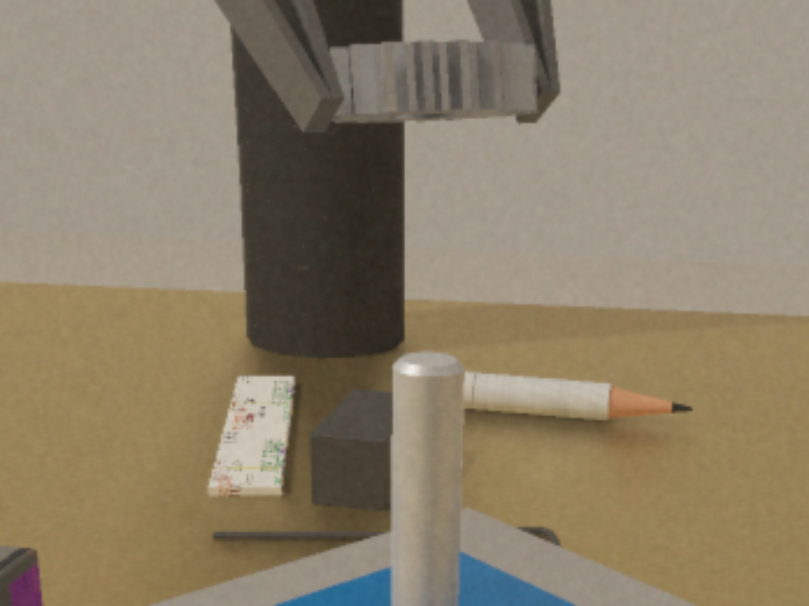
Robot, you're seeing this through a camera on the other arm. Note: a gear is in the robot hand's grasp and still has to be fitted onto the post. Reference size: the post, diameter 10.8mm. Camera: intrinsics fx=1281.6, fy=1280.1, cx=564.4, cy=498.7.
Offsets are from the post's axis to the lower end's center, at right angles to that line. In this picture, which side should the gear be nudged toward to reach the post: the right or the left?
It should be nudged toward the right.

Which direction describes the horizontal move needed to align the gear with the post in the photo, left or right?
Right

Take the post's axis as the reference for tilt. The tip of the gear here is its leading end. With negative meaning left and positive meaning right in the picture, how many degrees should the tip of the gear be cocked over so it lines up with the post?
-5°

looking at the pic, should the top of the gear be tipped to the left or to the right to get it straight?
right

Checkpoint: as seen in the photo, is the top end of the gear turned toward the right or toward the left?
left

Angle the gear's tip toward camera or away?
away
